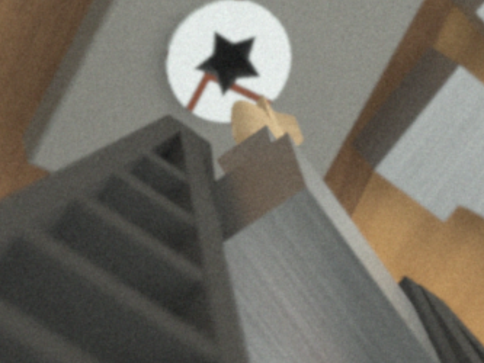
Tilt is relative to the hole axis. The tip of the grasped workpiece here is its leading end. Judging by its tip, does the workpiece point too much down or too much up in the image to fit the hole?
down

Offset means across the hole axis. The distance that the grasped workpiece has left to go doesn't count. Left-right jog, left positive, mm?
-1.8 mm

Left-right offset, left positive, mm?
1.8 mm

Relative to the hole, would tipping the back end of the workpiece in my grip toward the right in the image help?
Yes

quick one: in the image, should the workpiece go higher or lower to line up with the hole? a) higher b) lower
a

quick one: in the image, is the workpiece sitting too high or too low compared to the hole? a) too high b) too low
b

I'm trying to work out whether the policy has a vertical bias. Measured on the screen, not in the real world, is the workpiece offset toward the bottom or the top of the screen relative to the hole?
Bottom

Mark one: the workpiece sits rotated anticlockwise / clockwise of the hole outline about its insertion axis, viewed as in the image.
clockwise
